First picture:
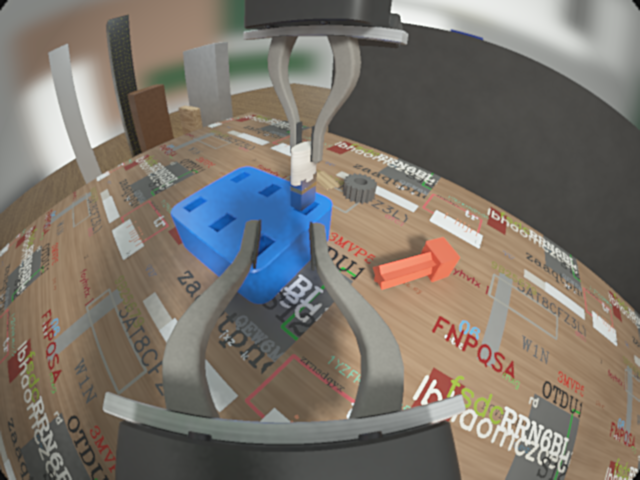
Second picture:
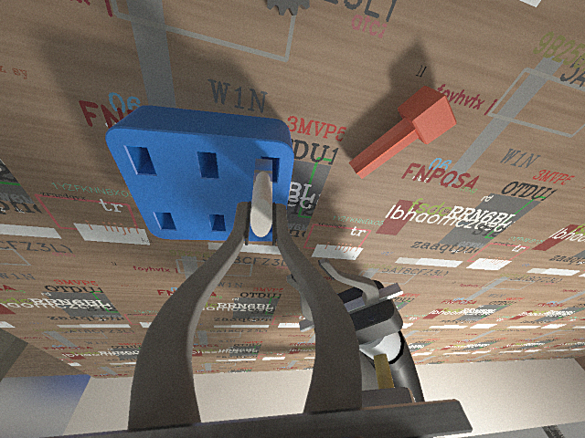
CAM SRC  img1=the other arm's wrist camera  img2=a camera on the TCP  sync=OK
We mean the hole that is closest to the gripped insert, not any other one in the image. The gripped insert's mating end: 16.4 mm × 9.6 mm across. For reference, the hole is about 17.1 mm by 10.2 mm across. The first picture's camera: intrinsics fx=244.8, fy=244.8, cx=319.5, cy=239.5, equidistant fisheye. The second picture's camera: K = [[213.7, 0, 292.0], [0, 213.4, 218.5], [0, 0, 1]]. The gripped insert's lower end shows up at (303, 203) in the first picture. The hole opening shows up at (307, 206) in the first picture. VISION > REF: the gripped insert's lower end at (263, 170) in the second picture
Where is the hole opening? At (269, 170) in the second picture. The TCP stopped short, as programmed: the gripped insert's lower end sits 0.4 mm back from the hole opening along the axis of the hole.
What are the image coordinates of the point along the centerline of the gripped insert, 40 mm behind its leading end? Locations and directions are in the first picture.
(304, 151)
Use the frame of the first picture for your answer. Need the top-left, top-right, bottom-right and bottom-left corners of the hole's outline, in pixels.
(294, 209), (308, 198), (320, 203), (306, 214)
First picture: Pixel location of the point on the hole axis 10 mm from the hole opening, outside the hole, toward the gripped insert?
(307, 194)
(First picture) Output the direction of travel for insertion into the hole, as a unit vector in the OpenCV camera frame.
[-0.05, 0.71, 0.70]
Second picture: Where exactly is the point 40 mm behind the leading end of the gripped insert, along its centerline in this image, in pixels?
(261, 213)
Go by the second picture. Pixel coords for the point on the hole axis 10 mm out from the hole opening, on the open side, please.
(269, 179)
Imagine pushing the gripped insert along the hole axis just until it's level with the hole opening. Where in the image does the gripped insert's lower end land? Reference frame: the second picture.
(263, 170)
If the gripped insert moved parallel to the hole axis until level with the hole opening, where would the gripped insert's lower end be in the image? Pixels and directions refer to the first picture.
(303, 204)
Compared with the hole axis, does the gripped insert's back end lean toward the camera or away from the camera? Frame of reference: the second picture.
toward
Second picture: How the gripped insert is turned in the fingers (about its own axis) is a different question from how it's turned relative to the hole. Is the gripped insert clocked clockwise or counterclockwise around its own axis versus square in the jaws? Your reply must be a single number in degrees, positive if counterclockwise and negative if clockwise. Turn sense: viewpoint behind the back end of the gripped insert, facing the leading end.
0.0
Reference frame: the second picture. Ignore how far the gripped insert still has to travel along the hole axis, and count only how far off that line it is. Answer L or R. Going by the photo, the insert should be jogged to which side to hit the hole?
R
